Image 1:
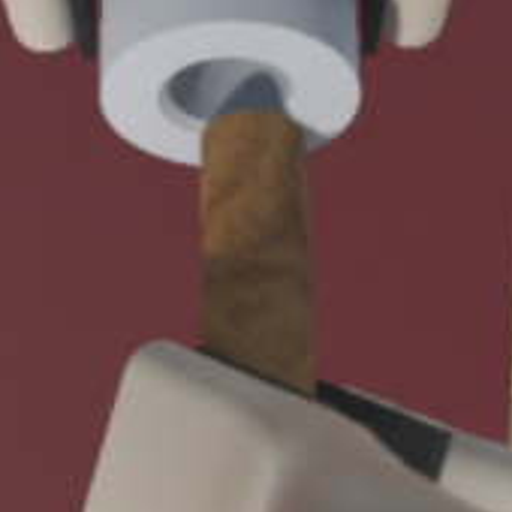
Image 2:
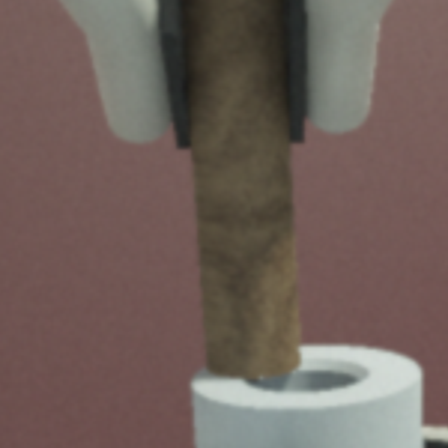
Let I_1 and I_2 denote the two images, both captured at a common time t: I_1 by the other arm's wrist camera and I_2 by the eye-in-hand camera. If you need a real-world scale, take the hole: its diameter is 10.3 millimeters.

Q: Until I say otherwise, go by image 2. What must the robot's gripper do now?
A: Move the grasped rod 4.9 mm right and 3.7 mm toward the camera. Then push it straight in.

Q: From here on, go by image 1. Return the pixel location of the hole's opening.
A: (230, 100)

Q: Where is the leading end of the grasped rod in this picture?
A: (253, 138)

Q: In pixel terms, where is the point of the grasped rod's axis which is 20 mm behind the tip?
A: (258, 348)

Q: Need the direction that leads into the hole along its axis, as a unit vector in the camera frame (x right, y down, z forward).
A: [-0.03, -0.92, 0.38]

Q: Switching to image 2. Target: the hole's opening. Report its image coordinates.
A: (306, 375)

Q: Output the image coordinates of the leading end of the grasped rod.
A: (254, 366)

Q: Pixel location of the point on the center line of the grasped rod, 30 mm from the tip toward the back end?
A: (234, 45)

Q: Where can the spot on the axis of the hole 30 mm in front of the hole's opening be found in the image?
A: (290, 46)

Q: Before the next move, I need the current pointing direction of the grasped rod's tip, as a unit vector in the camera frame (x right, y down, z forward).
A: [0.04, 0.94, 0.33]

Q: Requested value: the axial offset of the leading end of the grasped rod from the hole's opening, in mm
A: 0.1 mm

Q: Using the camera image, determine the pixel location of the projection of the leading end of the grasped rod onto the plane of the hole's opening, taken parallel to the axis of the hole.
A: (254, 367)

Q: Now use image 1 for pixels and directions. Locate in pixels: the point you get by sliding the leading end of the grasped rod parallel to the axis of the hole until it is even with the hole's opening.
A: (252, 137)

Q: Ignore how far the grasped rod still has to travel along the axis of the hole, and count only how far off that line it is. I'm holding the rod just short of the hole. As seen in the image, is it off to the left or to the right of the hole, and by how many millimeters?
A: To the right, 1.9 mm

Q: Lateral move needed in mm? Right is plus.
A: -1.9 mm
